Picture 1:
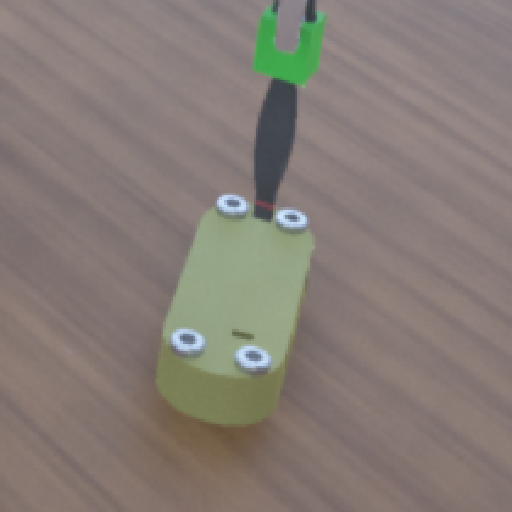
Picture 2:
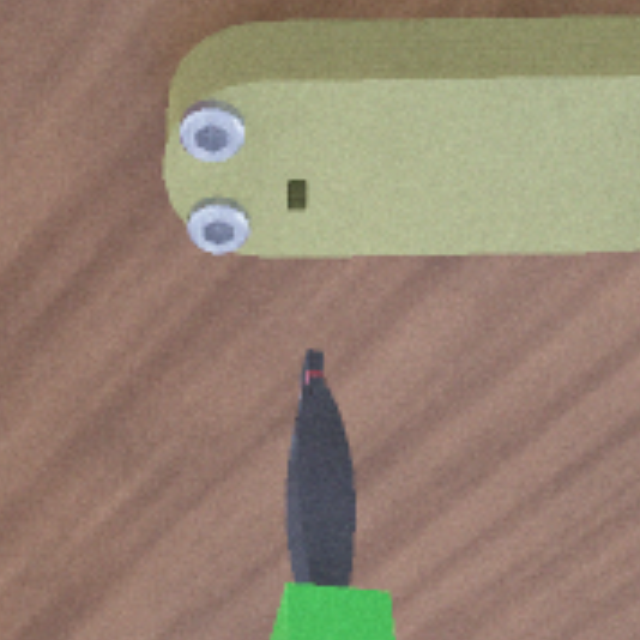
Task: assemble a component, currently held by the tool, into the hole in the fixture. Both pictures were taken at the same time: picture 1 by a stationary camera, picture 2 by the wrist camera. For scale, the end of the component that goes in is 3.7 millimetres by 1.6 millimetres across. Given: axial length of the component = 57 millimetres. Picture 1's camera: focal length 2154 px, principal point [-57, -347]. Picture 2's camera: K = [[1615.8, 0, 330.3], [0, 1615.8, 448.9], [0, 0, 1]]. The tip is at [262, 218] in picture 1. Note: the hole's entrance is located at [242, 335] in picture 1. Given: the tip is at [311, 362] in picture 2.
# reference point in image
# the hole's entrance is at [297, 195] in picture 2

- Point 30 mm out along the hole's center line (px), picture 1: [264, 200]
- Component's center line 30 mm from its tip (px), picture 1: [284, 76]
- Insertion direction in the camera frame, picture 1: [-0.09, 0.95, 0.31]
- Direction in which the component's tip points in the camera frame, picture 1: [-0.09, 0.95, 0.28]
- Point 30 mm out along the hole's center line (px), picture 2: [300, 395]
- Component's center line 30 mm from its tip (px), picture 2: [326, 608]
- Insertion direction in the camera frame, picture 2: [-0.02, -0.74, 0.67]
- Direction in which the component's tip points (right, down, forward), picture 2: [-0.05, -0.74, 0.67]
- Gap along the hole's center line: 25.5 mm
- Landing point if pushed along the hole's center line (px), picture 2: [307, 196]
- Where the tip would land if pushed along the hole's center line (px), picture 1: [243, 332]

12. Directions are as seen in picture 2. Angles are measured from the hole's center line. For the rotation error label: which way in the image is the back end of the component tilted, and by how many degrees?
Right, 2°

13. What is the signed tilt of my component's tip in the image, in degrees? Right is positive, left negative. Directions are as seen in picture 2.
-2°

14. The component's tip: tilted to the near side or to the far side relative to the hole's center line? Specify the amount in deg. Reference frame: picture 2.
Far side, 1°

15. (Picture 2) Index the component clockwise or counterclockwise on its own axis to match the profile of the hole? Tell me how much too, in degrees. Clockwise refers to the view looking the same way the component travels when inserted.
Unclear from this view: somewhere between 2° counterclockwise and 31° counterclockwise. A closer look or another angle would help.

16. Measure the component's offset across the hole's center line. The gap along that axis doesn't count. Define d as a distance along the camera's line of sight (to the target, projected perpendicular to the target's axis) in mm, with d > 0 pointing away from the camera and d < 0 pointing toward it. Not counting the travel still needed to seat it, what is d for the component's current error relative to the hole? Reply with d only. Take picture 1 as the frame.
1.1

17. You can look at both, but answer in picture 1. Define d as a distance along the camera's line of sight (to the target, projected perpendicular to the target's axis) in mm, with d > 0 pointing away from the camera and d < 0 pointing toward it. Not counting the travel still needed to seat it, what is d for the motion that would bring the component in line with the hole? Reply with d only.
-1.1
